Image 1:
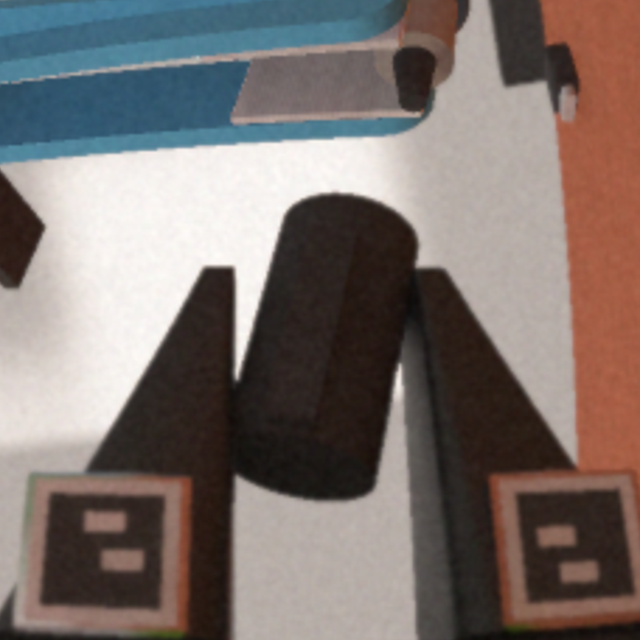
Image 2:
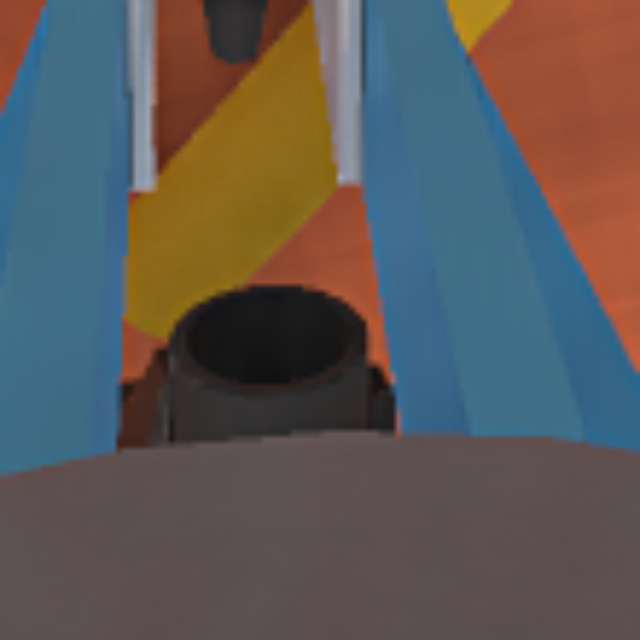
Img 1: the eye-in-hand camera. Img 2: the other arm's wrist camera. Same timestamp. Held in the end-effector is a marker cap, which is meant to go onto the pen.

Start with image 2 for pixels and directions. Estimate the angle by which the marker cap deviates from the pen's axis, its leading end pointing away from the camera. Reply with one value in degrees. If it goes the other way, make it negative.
5.2
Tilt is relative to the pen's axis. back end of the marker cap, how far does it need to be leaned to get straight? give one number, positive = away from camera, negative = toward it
+5.2°
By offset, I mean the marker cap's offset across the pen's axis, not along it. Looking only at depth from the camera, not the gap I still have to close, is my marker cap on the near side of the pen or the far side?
It's on the near side.
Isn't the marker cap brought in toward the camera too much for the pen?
Yes
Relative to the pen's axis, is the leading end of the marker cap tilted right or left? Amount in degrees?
2.3 degrees left
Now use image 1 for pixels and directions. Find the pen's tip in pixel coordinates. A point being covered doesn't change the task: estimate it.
[413, 102]
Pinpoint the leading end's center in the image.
[350, 236]
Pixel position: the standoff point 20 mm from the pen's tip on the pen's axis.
[409, 198]
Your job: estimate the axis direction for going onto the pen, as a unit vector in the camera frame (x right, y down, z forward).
[0.13, -0.85, 0.51]
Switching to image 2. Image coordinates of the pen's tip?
[235, 50]
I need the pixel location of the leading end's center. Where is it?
[269, 336]
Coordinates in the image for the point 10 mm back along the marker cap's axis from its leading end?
[271, 418]
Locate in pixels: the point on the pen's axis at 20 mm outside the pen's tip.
[235, 222]
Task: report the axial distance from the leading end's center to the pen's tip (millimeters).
29
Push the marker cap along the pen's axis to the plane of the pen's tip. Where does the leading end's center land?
[271, 93]
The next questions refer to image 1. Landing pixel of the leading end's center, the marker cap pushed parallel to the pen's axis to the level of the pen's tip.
[363, 94]
